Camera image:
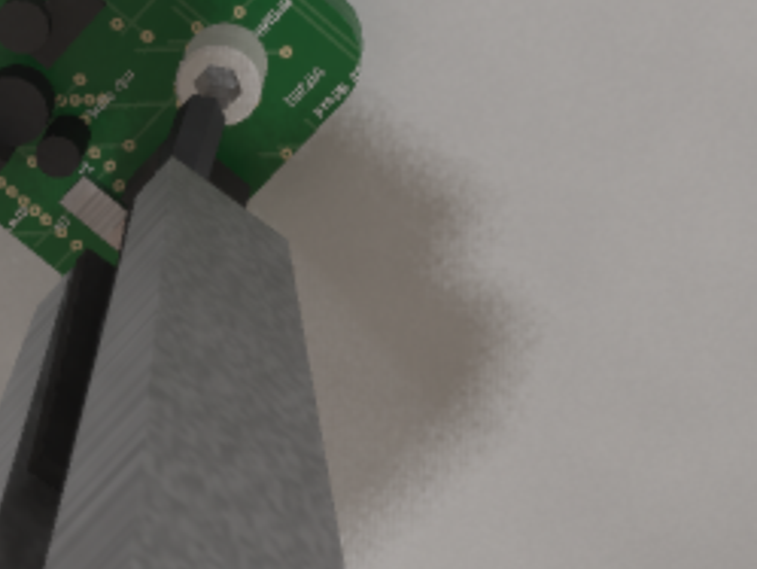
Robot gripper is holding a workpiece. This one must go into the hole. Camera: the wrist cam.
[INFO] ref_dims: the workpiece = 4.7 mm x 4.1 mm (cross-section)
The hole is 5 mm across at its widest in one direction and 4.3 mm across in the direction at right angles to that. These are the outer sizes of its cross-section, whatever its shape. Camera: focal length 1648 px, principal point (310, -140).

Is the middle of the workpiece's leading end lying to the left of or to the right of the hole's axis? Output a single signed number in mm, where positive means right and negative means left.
-0.6

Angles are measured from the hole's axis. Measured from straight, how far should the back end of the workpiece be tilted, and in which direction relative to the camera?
9°, toward the camera

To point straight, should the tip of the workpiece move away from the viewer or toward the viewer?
away
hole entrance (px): (217, 87)
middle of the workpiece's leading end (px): (202, 112)
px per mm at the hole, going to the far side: 9.5

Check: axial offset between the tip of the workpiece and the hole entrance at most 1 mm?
no
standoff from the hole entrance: 6.0 mm
